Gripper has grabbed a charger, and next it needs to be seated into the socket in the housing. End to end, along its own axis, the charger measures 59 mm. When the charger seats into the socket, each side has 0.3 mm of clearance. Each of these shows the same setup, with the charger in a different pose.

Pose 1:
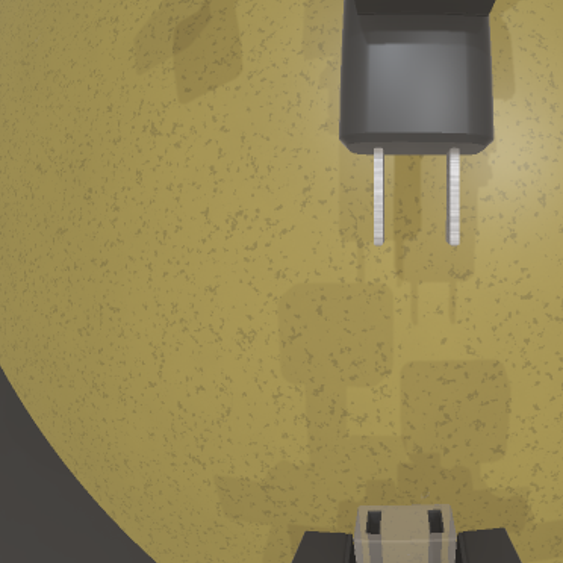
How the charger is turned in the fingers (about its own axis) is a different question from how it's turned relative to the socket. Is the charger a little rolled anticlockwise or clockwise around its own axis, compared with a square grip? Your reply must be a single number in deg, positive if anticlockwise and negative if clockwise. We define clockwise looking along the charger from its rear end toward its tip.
0
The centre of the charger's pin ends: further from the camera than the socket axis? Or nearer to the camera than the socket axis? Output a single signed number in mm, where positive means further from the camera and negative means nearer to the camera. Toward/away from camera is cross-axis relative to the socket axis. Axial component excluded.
+3.9
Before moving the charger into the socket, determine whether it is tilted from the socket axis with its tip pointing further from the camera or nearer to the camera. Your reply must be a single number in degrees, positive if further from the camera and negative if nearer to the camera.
+3
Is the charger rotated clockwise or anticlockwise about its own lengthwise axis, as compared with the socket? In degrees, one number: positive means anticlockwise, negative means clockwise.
0
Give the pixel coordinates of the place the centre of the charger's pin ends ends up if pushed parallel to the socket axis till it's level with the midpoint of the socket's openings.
[417, 510]
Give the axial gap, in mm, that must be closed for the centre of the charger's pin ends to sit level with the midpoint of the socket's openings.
55.8 mm

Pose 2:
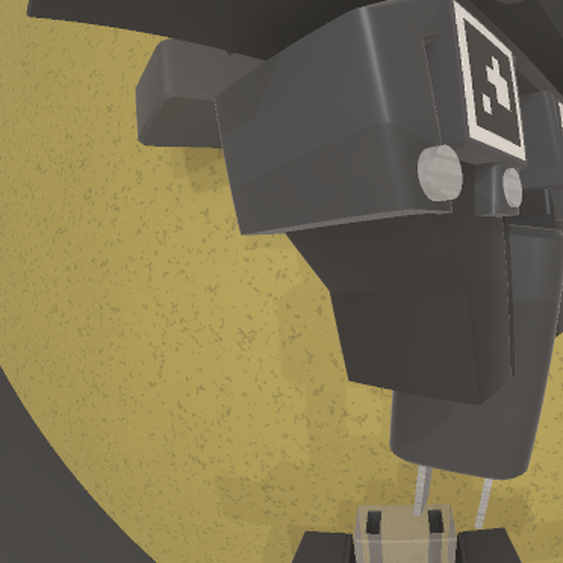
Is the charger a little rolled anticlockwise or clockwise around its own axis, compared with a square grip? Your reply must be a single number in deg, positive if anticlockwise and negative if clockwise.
+18
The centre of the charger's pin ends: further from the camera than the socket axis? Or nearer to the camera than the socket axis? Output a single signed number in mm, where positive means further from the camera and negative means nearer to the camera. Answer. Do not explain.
+1.6
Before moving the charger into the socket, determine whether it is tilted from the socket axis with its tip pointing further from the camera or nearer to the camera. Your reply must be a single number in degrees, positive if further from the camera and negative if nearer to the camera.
+2
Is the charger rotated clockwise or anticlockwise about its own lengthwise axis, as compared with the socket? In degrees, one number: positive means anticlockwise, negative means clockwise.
-19
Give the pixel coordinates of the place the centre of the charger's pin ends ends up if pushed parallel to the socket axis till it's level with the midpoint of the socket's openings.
[449, 517]
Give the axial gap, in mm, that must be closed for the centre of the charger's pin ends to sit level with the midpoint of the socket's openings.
0.8 mm

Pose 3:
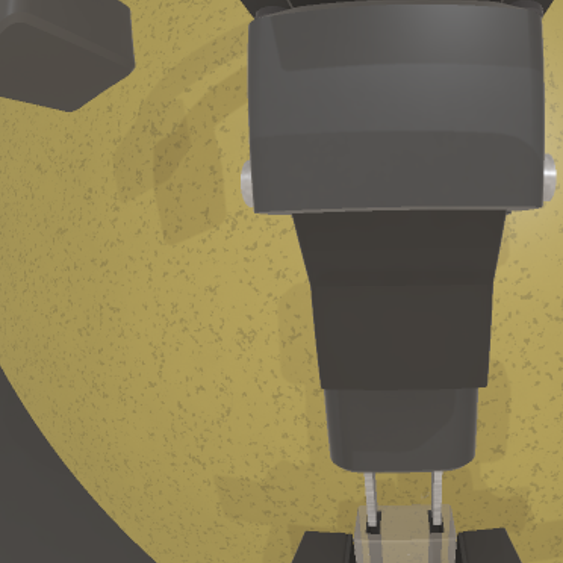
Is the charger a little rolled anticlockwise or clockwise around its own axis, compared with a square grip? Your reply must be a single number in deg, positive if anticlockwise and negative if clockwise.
+1
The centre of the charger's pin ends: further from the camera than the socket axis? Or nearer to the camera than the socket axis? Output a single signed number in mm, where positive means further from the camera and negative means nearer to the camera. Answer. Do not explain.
-0.3
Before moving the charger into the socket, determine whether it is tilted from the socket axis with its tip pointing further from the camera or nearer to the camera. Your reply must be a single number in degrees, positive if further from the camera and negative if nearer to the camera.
0
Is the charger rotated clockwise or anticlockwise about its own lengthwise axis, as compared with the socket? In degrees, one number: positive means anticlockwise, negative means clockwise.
0
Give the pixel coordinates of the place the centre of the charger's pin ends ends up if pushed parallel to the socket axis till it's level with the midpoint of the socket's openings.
[404, 522]
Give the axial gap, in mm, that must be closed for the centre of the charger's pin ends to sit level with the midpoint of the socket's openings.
1.5 mm
